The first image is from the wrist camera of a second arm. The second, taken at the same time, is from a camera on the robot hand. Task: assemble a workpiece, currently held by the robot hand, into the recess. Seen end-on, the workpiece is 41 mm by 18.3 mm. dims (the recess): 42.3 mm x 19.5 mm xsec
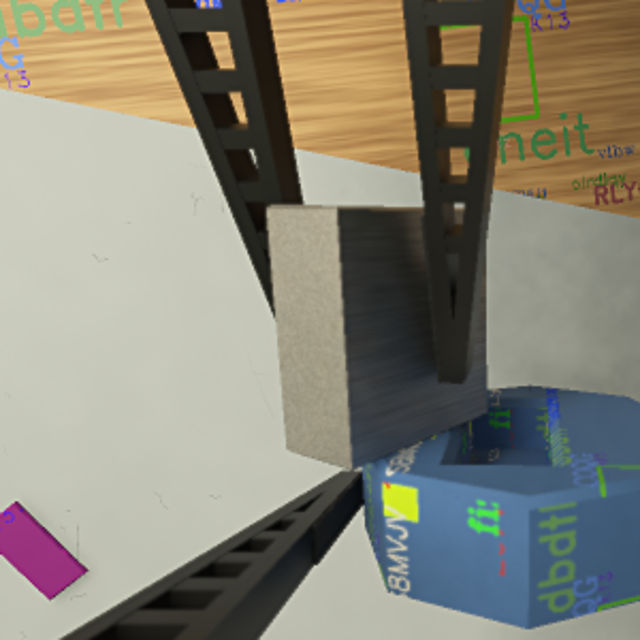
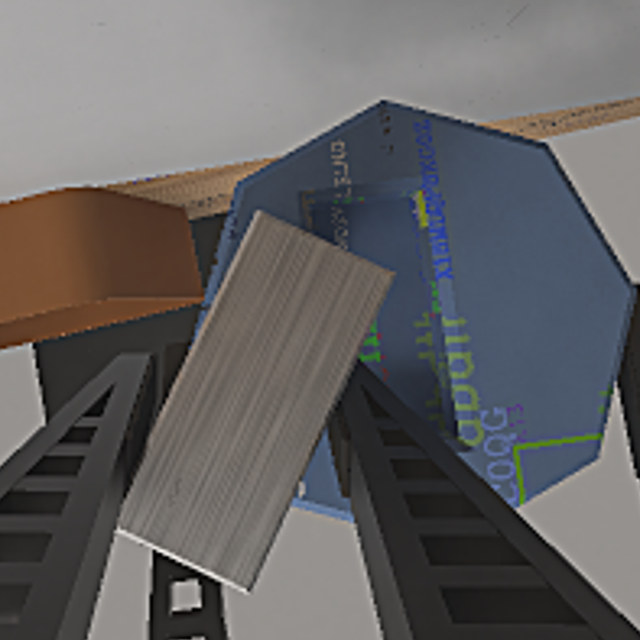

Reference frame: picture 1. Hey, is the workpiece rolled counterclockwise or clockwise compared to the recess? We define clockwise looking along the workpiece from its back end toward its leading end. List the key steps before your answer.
Across its leading end, its midline runs from [367, 425] to [426, 439]
Matched to the recess, that would run from [355, 431] to [435, 432]
So it's rolled about 33° clockwise
So: clockwise

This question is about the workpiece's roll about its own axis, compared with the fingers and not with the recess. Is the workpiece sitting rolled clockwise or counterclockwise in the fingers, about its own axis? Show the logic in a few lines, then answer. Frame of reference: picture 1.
Across its leading end, its midline runs from [367, 425] to [426, 439]
Square in the fingers, that would run from [357, 430] to [434, 434]
So it's rolled about 25° clockwise
So: clockwise

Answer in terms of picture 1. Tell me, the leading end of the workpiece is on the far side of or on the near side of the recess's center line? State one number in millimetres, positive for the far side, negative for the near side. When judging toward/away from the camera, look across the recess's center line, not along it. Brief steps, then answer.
Leading end at [395, 432], recess at [506, 426]
Gap along the axis ≈ 0.4 mm
Pushed straight in, it lands at [395, 434]
Its miss has a component of 4.2 px to the near side
Scale that way ≈ 1.48 px/mm
Offset = 4.2 / 1.48 = 2.8 mm
So: -2.8
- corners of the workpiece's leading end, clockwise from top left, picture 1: [291, 452], [427, 403], [483, 415], [352, 470]
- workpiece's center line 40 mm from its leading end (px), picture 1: [387, 242]
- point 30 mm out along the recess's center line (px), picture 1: [506, 292]
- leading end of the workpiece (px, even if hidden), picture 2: [249, 373]
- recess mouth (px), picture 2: [385, 319]
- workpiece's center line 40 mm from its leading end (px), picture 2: [252, 394]
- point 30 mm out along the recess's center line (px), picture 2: [418, 321]
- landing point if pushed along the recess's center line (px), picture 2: [249, 373]
